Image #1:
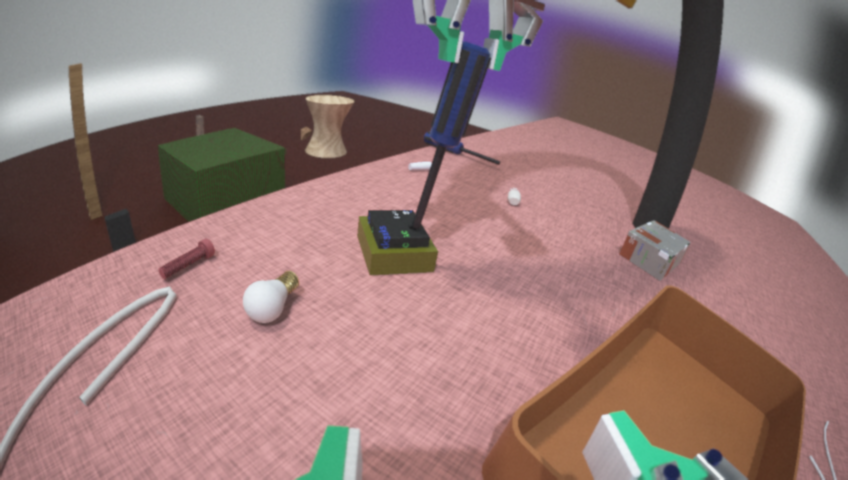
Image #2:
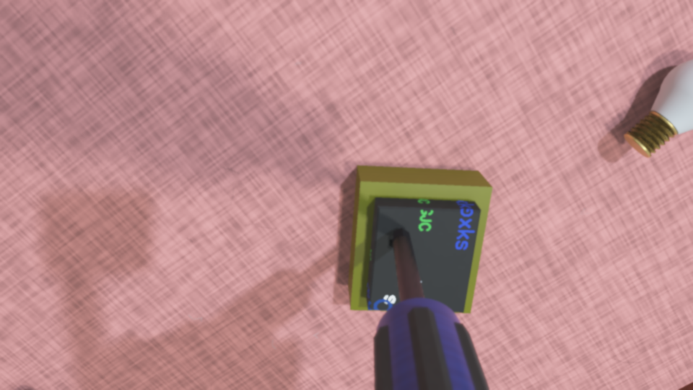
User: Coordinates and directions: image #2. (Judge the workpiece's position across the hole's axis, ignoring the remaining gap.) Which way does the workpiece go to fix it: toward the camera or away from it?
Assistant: Away from the camera, 4.1 mm.
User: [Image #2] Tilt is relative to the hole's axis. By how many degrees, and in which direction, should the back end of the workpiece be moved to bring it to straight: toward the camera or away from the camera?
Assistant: 8°, away from the camera
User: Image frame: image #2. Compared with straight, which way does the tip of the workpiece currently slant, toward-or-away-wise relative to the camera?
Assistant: Away from the camera
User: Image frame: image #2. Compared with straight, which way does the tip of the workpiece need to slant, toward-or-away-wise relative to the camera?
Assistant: Toward the camera
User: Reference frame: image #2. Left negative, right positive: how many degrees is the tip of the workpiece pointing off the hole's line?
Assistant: 3°
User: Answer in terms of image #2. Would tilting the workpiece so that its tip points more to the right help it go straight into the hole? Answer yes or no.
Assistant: no
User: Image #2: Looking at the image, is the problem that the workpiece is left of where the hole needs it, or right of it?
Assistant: It's right of it.
